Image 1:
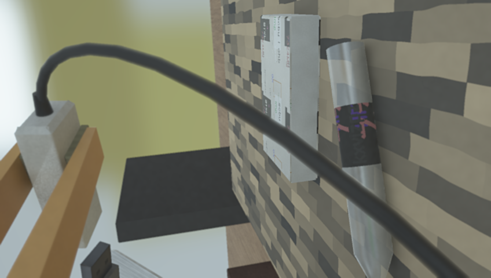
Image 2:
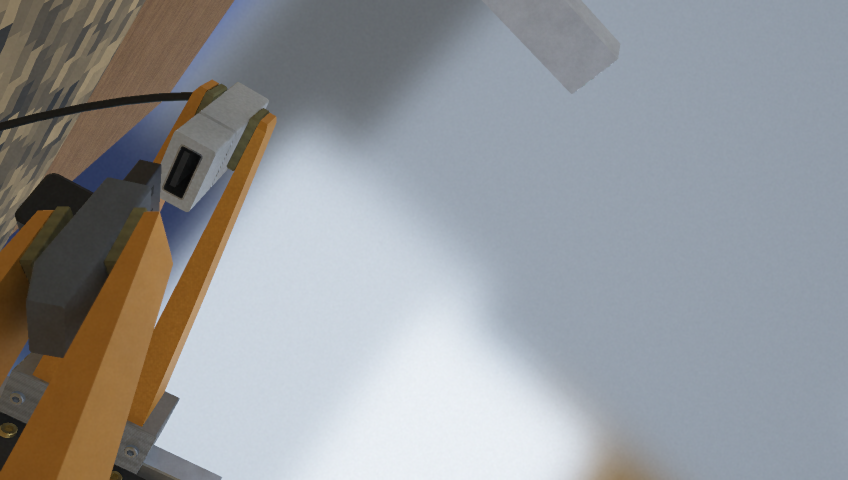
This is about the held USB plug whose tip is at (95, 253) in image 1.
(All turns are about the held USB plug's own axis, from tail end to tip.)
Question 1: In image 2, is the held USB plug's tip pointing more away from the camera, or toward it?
Away

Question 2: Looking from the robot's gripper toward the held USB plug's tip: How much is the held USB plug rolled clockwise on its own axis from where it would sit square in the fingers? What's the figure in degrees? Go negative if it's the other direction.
13

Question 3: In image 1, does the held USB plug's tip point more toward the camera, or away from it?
Toward

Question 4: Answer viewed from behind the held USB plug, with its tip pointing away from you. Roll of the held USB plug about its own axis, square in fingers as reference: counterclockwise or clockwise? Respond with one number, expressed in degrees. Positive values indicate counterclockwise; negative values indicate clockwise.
-13
